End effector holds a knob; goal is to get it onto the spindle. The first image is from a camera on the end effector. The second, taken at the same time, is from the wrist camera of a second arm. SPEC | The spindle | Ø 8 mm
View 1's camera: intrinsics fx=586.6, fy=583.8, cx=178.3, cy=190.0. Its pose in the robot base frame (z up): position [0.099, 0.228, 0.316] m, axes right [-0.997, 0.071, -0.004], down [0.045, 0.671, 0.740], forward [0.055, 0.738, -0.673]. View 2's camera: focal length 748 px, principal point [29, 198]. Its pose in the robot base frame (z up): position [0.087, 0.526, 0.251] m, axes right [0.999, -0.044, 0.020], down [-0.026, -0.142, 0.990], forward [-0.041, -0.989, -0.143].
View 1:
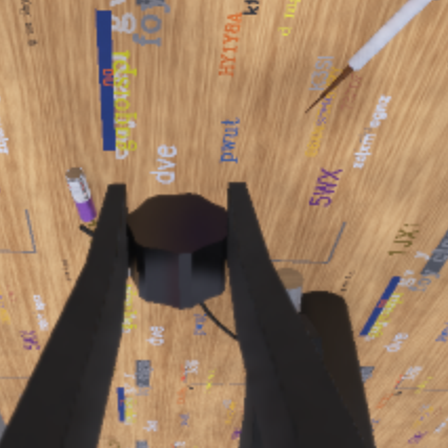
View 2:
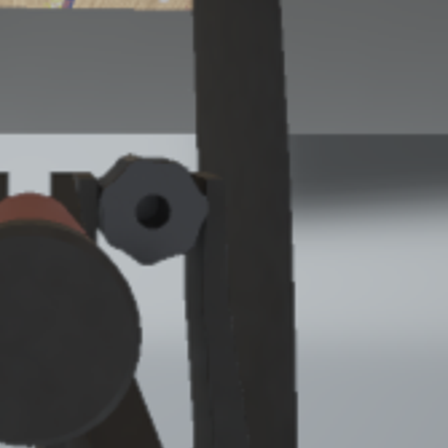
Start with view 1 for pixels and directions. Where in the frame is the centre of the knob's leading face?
[179, 275]
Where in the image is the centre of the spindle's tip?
[288, 278]
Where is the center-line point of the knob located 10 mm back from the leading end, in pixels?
[178, 244]
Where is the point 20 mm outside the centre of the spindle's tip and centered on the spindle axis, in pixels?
[294, 219]
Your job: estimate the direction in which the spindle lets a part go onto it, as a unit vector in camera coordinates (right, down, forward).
[0.03, 0.80, 0.60]
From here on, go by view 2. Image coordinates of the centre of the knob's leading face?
[153, 211]
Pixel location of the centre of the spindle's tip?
[29, 209]
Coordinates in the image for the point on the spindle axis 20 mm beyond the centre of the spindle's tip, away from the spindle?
[29, 204]
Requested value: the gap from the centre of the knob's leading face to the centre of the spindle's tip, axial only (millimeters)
2.9
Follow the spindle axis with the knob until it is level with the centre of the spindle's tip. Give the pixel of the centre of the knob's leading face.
[155, 212]
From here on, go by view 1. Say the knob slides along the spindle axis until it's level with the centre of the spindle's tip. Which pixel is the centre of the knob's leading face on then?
[179, 283]
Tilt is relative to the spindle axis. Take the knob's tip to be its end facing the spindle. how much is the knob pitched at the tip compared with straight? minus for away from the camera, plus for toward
+4°
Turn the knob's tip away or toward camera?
away
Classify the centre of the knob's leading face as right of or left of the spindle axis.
left
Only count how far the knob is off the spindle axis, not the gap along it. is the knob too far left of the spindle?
yes
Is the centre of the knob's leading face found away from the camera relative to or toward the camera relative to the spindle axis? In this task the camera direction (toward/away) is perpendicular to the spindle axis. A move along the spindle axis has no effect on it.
toward
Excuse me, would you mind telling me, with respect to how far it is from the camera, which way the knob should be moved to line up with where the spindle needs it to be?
Farther from the camera
